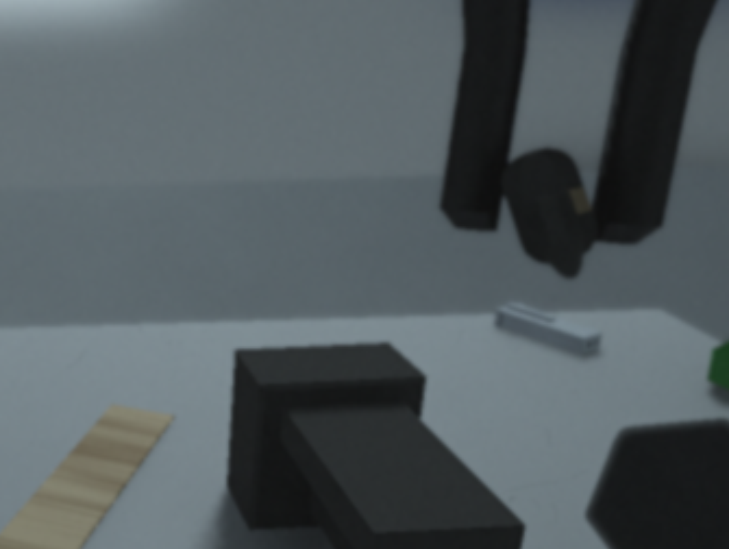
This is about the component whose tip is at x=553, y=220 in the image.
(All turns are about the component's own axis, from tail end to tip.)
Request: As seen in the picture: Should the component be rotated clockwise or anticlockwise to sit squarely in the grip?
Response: Clockwise
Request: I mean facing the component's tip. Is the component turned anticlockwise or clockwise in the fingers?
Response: Anticlockwise
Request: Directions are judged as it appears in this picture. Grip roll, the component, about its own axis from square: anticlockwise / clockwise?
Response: Anticlockwise
